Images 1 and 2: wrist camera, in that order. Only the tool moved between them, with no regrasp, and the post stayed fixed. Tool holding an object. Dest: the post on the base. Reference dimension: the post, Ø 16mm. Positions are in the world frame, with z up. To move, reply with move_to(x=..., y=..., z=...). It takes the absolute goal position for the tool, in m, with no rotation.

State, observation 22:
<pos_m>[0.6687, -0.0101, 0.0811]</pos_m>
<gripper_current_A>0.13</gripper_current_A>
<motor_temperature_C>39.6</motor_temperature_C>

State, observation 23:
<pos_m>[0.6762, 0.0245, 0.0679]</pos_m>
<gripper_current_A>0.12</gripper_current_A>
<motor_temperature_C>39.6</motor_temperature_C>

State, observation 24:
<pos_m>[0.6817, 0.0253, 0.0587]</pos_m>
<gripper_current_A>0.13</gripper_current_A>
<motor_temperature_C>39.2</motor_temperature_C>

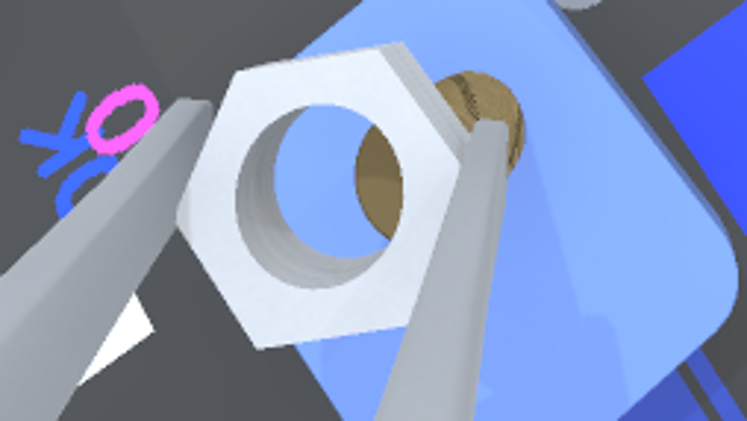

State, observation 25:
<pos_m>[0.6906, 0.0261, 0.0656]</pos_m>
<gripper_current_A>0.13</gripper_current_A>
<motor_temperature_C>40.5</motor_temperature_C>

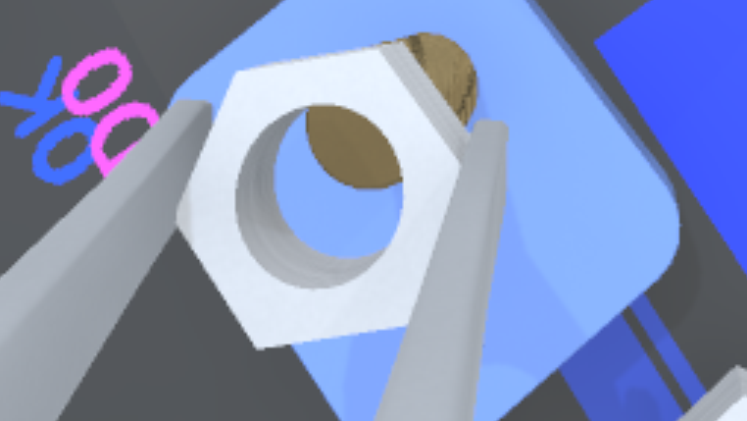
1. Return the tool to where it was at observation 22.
move_to(x=0.6687, y=-0.0101, z=0.0811)
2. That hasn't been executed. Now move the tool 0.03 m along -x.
move_to(x=0.6606, y=0.0261, z=0.0656)
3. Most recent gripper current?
0.13 A
